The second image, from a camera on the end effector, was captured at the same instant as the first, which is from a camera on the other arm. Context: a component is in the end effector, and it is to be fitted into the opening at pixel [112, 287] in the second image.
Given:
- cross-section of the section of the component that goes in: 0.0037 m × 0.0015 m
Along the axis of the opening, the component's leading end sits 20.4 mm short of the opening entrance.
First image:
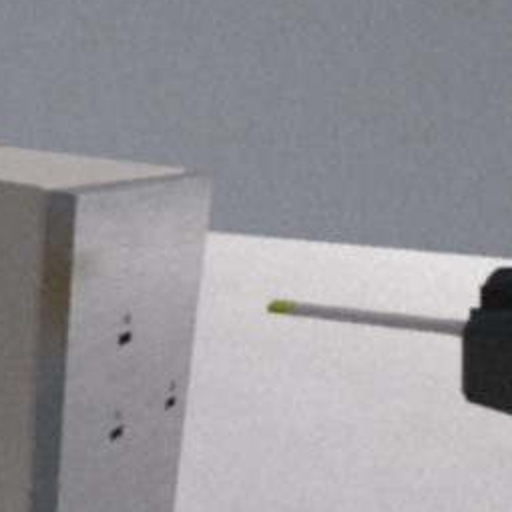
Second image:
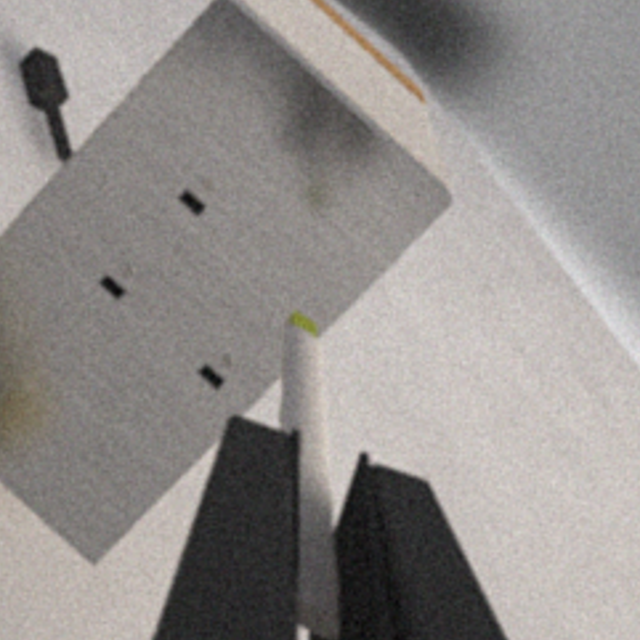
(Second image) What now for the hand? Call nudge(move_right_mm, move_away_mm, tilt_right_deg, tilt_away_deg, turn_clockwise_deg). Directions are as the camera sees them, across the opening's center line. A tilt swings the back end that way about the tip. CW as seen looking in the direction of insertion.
nudge(-28.5, 17.4, -2, 5, 9)

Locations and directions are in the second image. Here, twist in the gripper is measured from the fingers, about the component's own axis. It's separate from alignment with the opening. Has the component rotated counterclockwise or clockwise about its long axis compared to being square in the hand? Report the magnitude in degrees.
Can't tell exactly from this view: somewhere between 31° clockwise and 1° clockwise. I'd look again from closer, or from another side.

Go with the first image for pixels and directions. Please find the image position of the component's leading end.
(270, 305)

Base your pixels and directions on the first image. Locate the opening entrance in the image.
(116, 433)

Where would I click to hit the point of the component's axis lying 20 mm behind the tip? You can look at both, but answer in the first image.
(376, 318)

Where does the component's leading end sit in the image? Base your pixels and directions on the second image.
(302, 320)

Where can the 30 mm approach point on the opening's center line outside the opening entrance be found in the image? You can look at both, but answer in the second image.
(44, 403)

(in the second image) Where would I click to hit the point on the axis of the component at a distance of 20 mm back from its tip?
(303, 406)

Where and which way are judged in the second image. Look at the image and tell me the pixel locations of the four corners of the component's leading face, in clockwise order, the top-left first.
(294, 308), (316, 323), (310, 332), (288, 317)

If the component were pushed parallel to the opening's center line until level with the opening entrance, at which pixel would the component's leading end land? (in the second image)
(309, 252)

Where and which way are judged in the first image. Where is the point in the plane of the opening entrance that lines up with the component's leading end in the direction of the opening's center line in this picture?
(177, 286)

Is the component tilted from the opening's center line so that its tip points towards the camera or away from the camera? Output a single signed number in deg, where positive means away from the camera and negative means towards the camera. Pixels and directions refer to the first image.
1

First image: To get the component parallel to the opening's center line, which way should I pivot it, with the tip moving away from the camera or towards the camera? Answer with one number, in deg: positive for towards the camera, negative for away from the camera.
1

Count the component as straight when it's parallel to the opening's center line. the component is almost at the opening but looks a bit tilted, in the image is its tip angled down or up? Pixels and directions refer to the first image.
its tip is angled down.

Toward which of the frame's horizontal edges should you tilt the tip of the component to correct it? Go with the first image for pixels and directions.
Toward the top edge
